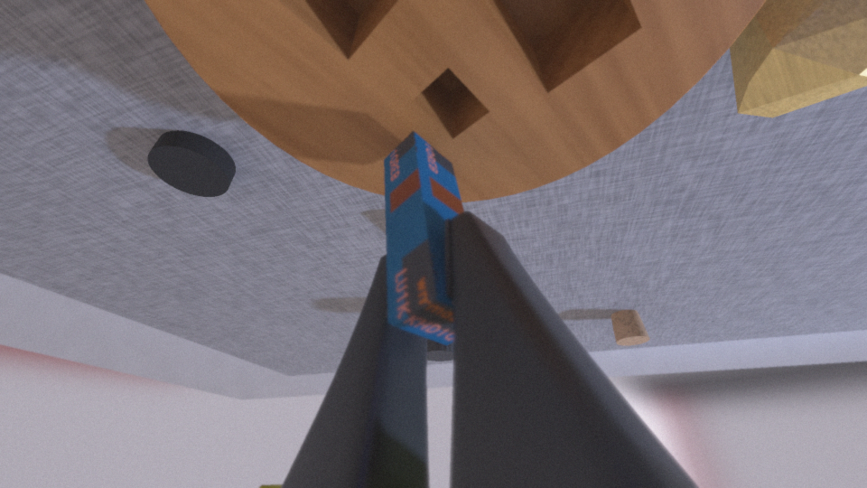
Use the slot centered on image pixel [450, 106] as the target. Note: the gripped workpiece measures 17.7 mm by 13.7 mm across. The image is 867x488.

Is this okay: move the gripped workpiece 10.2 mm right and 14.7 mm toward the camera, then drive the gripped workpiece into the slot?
No. Tilt the gripped workpiece's tail end 6.5° left and 8.3° away from the camera, pivoting on its tip. Then make that move, and slide it straight in.
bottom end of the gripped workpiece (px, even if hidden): (418, 160)
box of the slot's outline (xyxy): [410, 67, 489, 139]
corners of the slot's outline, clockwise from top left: (410, 101), (448, 67), (489, 111), (452, 139)
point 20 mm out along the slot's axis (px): (452, 151)
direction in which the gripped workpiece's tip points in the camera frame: [-0.11, -0.74, 0.67]
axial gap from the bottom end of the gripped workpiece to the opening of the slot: 7.3 mm
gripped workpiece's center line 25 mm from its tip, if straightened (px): (416, 220)
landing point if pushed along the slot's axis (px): (418, 145)
